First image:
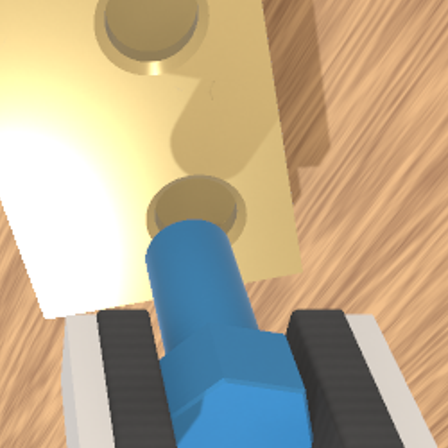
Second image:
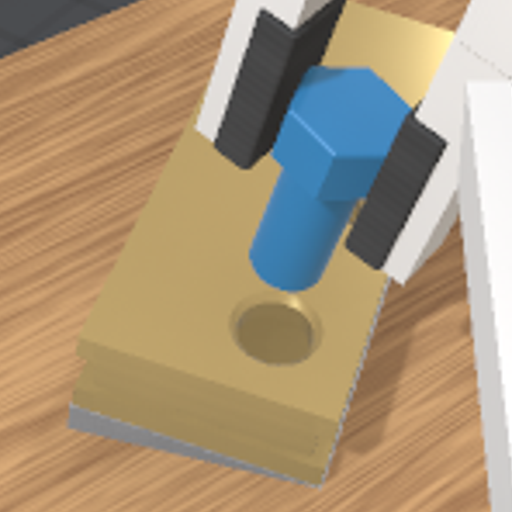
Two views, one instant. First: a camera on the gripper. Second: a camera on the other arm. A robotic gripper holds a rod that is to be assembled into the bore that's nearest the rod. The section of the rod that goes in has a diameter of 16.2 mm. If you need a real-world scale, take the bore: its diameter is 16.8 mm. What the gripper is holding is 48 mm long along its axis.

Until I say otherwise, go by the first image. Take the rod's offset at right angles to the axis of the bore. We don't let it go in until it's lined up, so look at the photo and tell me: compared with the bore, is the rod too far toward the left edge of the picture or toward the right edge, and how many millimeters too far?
Toward the left edge, 1.9 mm
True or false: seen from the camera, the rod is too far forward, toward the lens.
True
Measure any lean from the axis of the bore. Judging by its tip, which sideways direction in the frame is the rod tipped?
Left
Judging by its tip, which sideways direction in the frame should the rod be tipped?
Right
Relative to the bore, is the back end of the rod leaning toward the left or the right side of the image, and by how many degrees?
Toward the right side, 8 degrees
